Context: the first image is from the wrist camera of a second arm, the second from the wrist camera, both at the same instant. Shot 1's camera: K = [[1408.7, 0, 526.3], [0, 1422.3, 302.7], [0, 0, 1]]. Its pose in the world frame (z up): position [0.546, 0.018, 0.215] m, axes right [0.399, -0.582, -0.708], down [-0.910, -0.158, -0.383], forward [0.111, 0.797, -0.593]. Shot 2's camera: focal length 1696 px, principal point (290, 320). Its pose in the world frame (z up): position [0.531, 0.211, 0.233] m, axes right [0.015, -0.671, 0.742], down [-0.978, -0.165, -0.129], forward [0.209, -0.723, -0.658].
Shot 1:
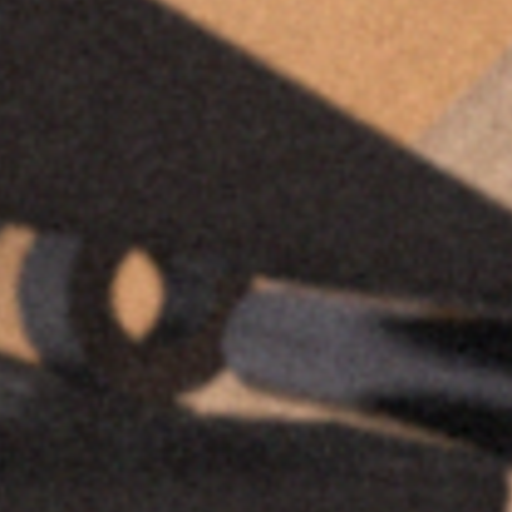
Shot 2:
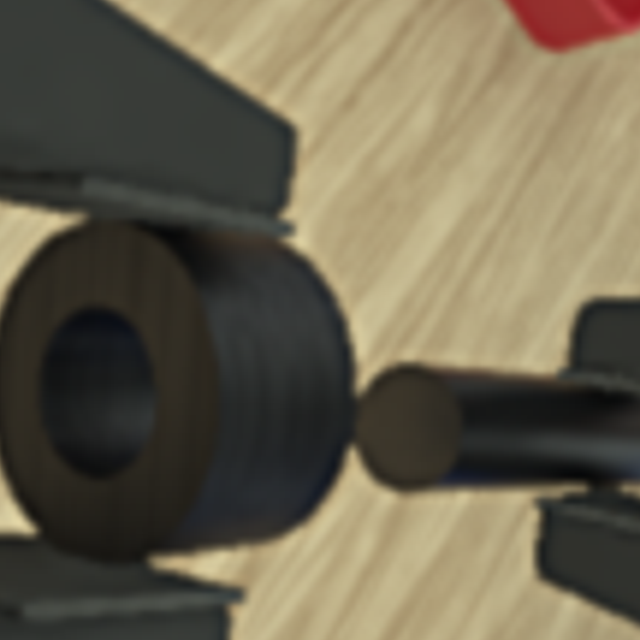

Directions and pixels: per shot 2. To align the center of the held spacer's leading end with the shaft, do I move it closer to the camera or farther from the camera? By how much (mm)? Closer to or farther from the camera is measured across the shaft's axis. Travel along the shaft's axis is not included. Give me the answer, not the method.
0.4 mm farther
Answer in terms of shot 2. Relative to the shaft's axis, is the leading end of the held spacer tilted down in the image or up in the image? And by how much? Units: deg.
3.5 degrees up
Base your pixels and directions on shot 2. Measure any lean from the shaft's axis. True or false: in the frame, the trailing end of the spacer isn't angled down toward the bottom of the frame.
False
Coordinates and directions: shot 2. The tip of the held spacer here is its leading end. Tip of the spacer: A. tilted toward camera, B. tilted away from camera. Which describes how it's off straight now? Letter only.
A
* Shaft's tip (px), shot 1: (274, 341)
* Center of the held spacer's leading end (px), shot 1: (165, 294)
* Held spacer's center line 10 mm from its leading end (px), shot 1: (119, 294)
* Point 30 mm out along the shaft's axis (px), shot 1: (106, 308)
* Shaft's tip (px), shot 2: (405, 427)
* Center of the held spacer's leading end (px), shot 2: (239, 386)
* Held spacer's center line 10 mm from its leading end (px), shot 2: (115, 391)
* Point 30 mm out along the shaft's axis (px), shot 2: (98, 419)
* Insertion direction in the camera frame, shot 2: [0.61, 0.07, 0.79]
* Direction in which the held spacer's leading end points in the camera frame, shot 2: [0.66, 0.00, 0.75]
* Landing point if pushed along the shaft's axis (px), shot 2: (412, 396)
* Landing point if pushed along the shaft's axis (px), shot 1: (277, 313)
